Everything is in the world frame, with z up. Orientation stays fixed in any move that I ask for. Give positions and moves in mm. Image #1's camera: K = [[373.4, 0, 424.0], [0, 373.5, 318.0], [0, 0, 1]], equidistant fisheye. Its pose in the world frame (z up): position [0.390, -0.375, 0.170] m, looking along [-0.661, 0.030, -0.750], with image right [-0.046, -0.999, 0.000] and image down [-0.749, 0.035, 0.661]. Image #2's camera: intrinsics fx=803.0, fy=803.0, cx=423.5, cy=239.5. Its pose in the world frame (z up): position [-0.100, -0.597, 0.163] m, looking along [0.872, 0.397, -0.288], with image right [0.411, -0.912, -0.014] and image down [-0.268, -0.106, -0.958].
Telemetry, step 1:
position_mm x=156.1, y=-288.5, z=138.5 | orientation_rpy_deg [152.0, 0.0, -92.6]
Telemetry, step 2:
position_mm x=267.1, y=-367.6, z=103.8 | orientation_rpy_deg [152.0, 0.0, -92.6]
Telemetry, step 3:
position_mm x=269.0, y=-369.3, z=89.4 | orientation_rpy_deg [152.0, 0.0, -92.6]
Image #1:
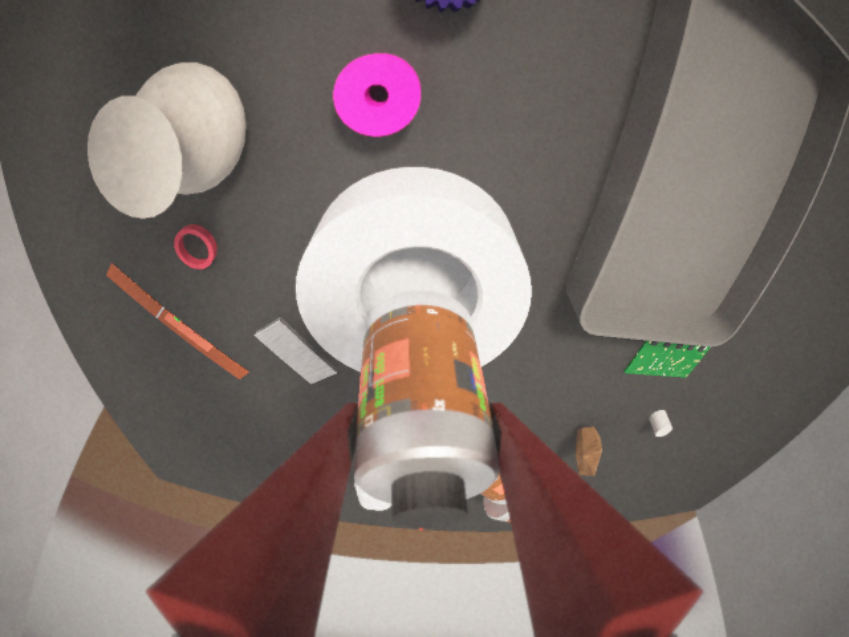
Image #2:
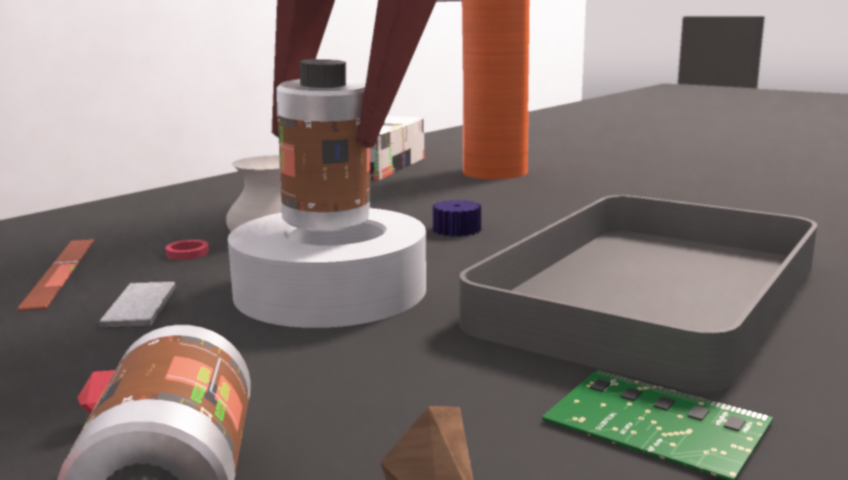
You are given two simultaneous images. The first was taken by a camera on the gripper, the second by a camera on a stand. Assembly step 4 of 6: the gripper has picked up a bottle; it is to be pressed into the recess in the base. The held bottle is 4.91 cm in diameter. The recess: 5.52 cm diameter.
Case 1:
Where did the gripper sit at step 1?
x=156.1, y=-288.5, z=138.5
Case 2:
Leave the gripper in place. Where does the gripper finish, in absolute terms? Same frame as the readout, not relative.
x=269.0, y=-369.3, z=89.4
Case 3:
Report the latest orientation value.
[152.0, 0.0, -92.6]
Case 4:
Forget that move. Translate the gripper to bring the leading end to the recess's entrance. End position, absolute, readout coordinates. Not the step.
x=278.0, y=-370.0, z=80.0
